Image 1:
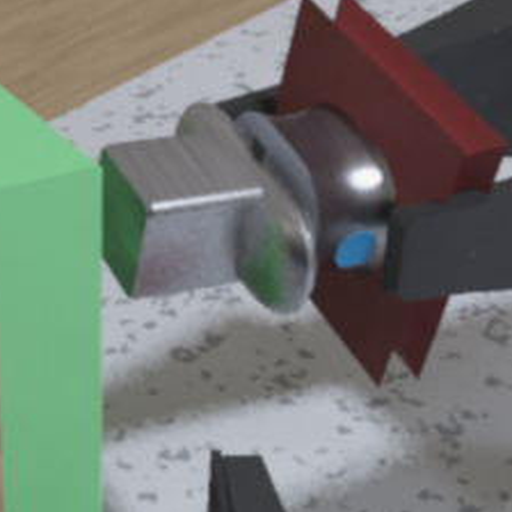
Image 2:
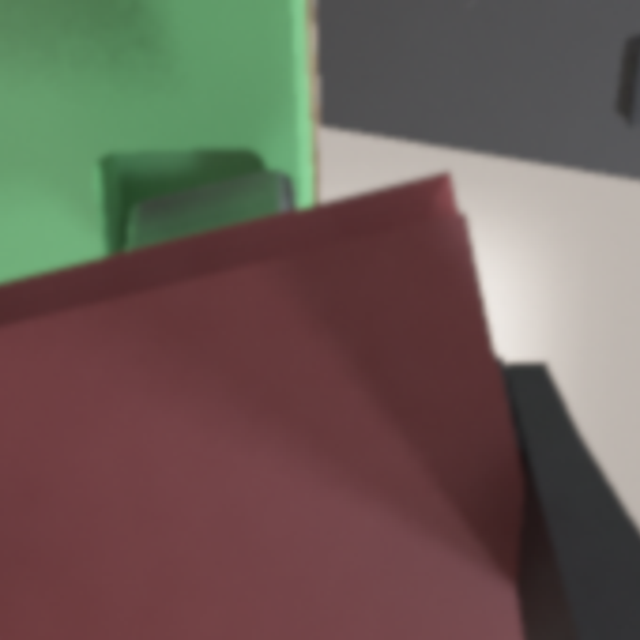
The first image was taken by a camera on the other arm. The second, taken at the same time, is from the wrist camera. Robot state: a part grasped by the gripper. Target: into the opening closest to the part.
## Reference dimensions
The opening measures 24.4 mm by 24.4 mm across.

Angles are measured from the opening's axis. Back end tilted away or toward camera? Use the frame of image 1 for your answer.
toward

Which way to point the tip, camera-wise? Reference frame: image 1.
Toward the camera.

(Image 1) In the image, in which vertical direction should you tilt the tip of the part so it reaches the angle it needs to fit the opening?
Down

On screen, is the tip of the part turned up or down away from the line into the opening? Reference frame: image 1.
up

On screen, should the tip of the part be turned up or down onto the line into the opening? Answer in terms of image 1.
down

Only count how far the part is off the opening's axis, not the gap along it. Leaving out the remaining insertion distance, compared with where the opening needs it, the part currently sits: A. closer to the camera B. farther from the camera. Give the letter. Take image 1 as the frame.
A

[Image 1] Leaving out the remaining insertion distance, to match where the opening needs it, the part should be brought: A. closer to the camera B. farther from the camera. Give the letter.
B

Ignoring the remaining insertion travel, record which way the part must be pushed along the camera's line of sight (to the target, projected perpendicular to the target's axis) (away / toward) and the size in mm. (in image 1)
Away, 5.6 mm

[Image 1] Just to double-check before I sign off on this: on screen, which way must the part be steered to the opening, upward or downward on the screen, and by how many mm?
Upward, 3.5 mm

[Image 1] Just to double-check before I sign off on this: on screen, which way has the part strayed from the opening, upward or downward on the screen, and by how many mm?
Downward, 3.5 mm

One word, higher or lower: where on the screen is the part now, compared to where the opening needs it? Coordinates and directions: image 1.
lower
